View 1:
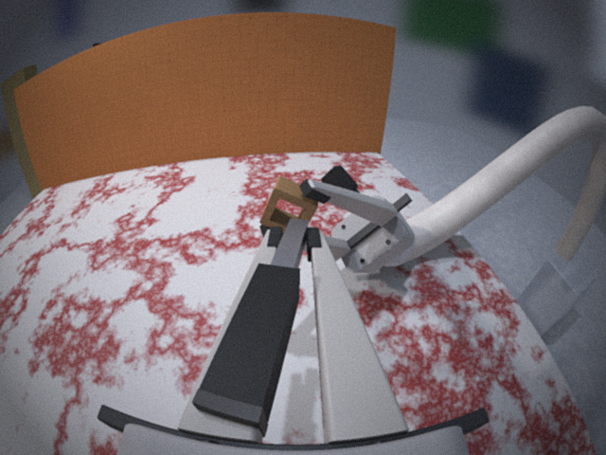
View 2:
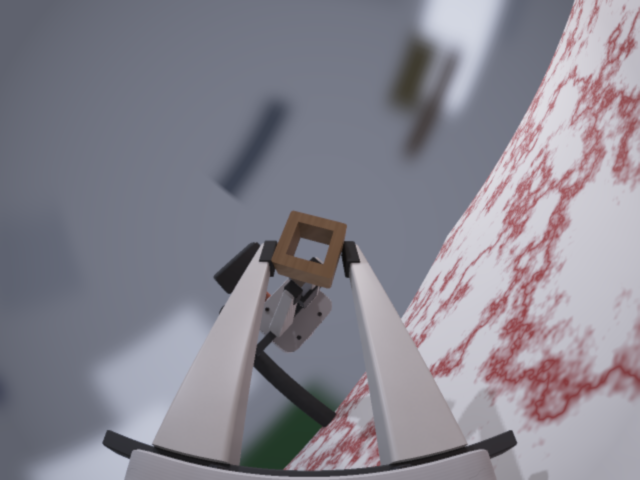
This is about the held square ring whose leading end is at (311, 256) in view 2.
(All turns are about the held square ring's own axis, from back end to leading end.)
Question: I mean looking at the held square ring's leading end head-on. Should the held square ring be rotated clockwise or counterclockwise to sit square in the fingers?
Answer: Clockwise
